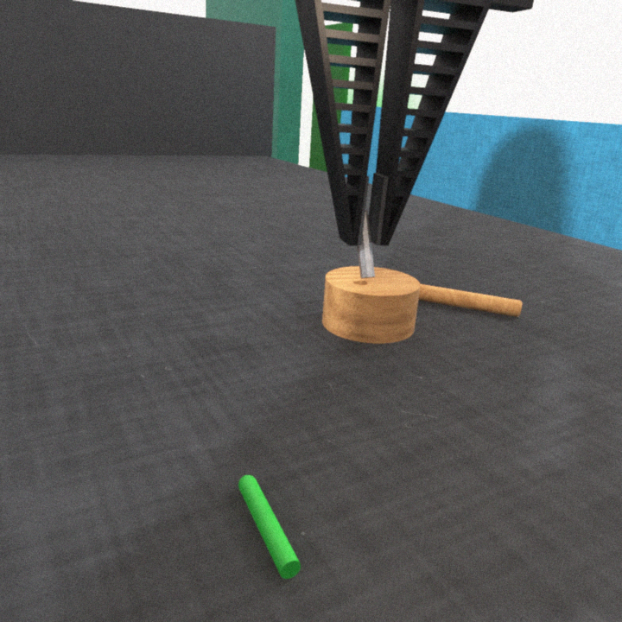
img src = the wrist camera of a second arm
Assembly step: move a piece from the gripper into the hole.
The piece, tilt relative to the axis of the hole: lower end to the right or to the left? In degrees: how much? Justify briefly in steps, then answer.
Lower end at (367, 277)
20 mm back along its center line: (363, 238)
If it were straight, that would be at (371, 239)
The difference has a component of 8.3 px to the left
At about 2.02 px/mm, that's 8.3 / 2.02 = 4.1 mm
Its back end leans asin(4.1 / 20) = 12° that way, so its lower end points to the right
Answer: 12° right
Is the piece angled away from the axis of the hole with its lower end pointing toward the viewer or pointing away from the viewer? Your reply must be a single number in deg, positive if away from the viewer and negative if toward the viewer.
-18
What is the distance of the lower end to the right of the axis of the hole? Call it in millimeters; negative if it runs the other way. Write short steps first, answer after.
Lower end at (367, 277), hole at (360, 282)
Gap along the axis ≈ 2.9 mm
Pushed straight in, it lands at (367, 283)
Its miss has a component of 7.0 px to the right
Scale that way ≈ 1.98 px/mm
Offset = 7.0 / 1.98 = 3.5 mm
Answer: 3.5
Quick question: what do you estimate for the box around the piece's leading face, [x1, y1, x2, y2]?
[361, 277, 374, 278]
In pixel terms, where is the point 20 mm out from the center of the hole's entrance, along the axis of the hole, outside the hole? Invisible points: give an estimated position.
(364, 244)
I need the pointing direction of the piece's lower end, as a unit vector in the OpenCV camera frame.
[0.11, 0.99, 0.03]
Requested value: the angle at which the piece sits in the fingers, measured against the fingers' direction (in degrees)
22
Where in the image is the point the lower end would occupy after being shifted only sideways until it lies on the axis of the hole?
(360, 277)
